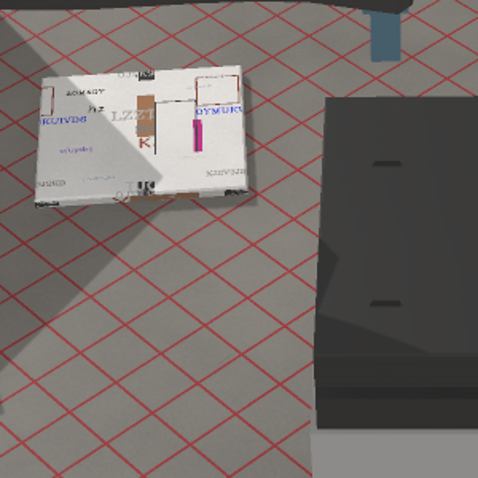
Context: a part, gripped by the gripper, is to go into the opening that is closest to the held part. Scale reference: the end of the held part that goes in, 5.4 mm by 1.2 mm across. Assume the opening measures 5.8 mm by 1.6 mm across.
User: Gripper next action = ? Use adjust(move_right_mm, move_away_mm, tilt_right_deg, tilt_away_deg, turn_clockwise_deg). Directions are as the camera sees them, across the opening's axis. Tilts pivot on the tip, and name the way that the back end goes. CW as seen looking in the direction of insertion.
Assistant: adjust(0.1, 0.0, 0, 0, 0)
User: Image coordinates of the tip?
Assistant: (385,59)
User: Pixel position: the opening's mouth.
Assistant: (387,163)
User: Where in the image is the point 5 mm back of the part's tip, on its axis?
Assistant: (385,36)
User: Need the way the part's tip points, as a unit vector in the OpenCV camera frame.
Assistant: [0.03, 0.69, 0.72]
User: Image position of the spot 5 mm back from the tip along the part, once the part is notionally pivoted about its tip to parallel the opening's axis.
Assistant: (385,36)
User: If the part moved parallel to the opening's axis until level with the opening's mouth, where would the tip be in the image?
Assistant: (387,163)
